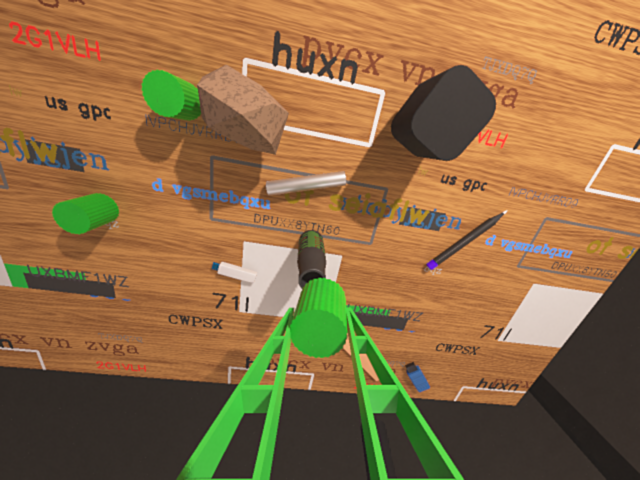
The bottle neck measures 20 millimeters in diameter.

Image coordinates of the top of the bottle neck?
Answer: (312,281)

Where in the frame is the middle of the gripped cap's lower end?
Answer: (322,298)

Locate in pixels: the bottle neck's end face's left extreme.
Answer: (298,282)

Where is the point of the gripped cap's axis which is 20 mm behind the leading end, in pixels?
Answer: (319,320)

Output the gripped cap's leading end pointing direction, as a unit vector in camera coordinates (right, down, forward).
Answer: [0.08, -0.29, 0.95]

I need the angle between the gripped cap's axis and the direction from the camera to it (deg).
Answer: 31°

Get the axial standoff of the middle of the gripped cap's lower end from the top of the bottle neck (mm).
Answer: 30 mm

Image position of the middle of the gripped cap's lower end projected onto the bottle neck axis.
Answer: (313,309)

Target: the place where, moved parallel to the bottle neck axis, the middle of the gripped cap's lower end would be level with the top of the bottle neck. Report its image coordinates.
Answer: (320,271)

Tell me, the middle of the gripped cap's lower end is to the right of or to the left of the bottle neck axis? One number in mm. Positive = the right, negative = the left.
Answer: 6

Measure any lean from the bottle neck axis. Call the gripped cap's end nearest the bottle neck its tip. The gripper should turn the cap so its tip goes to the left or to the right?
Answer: So the tip goes to the left.

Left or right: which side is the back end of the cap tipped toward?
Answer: Left

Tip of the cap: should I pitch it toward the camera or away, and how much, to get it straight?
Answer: Toward, 6°

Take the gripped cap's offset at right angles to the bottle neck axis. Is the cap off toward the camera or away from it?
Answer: toward

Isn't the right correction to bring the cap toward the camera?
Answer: No

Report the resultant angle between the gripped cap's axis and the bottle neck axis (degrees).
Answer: 10°
